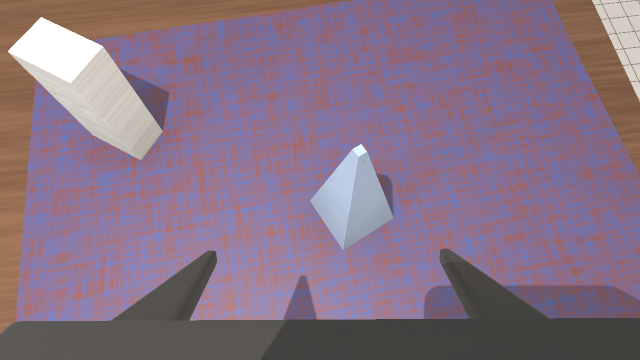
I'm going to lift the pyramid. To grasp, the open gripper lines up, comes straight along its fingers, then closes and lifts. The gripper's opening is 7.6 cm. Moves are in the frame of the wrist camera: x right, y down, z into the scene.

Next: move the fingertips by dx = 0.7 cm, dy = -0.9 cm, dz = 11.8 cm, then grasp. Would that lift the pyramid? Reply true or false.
false

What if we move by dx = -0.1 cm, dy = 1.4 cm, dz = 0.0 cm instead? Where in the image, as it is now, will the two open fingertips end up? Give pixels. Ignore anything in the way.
[213, 297] and [436, 296]

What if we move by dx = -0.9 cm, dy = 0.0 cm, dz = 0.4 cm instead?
[194, 255] and [411, 253]

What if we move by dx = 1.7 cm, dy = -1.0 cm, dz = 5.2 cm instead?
[280, 216] and [447, 214]
